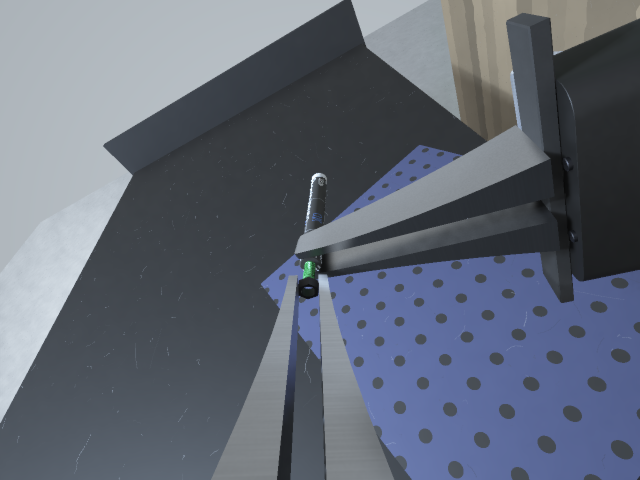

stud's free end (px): (308, 280)
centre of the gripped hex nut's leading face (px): (308, 283)
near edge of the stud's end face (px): (309, 276)
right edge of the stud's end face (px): (314, 280)
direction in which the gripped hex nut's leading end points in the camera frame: [-0.02, -0.64, 0.76]
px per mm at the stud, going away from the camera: 1.5
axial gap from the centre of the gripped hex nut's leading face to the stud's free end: 2.9 mm
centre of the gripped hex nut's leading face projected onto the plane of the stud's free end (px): (308, 279)
